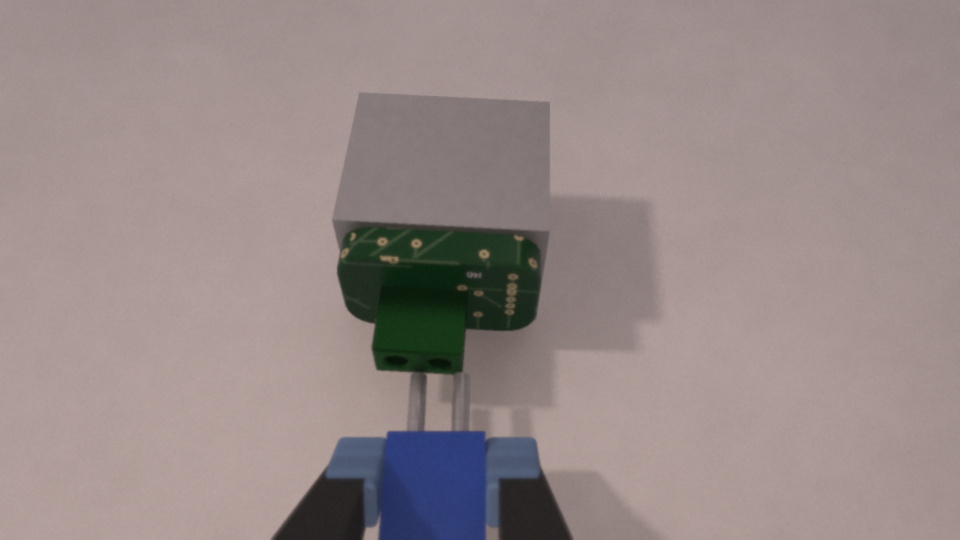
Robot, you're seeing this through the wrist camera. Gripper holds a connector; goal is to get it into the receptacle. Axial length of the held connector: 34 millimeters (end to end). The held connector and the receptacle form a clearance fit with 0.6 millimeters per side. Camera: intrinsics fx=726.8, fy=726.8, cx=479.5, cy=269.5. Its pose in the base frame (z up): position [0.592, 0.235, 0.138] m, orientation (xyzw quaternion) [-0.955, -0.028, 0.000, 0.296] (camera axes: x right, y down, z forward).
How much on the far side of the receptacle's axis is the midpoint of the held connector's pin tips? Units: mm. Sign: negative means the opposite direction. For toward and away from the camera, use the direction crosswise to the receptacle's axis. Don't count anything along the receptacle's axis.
+3.4

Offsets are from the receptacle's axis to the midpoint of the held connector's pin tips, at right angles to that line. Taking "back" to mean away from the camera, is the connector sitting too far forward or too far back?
too far back

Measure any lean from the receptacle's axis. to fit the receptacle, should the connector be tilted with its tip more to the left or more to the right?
right

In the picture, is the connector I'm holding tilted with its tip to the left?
Yes

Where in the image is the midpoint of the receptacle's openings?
(417, 363)

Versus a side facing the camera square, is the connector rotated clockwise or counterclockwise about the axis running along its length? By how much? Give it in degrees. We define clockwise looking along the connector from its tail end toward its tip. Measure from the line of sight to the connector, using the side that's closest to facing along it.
counterclockwise, 4°

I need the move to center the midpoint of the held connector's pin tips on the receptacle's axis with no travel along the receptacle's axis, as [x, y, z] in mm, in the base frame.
[-4.0, 0.0, 3.8]

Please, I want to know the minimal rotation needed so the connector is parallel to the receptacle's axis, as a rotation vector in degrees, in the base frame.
[2, 0, -3]

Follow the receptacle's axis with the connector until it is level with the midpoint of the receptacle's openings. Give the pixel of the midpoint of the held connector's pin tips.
(440, 374)

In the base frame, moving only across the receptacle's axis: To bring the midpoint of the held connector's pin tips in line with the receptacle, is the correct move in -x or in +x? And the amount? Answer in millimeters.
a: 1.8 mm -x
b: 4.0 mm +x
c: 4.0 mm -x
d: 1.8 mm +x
c

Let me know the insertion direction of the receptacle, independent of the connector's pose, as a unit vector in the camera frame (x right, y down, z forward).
[0.05, -0.82, 0.56]

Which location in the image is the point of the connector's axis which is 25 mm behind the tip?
(435, 508)

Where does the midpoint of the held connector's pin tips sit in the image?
(439, 376)

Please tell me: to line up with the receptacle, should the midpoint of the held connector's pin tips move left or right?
left

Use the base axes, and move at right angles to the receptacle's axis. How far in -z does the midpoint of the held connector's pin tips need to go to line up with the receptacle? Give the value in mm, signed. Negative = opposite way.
-3.8

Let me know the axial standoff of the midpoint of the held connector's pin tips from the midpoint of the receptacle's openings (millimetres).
0.5 mm

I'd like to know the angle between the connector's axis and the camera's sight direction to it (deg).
62°

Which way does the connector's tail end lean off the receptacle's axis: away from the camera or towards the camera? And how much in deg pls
towards, 3°

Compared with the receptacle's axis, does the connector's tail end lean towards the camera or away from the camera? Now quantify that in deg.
towards, 3°
